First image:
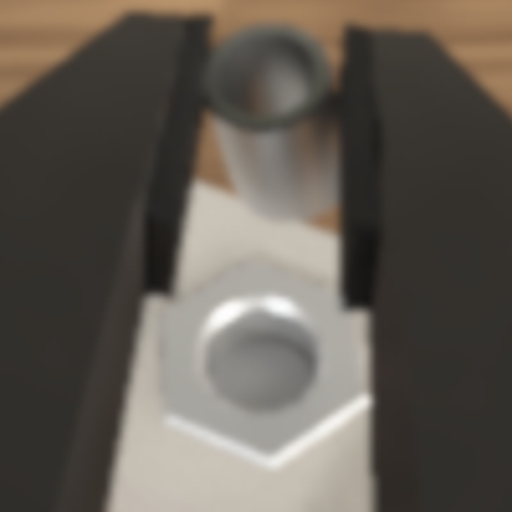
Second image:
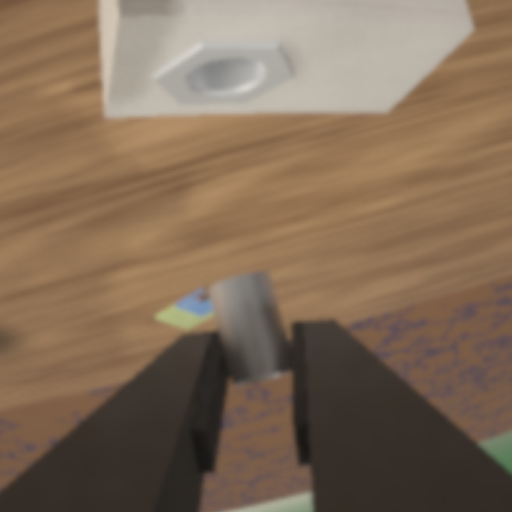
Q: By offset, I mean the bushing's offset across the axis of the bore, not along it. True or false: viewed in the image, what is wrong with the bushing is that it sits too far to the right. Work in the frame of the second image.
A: False
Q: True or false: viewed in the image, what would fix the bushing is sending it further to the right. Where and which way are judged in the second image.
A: True
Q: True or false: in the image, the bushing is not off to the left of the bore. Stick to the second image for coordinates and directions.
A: False
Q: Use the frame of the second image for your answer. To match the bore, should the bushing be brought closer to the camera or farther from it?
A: Closer
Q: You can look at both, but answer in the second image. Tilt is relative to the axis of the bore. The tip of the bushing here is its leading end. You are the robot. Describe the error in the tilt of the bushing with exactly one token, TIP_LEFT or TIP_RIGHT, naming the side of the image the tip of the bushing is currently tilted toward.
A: TIP_LEFT
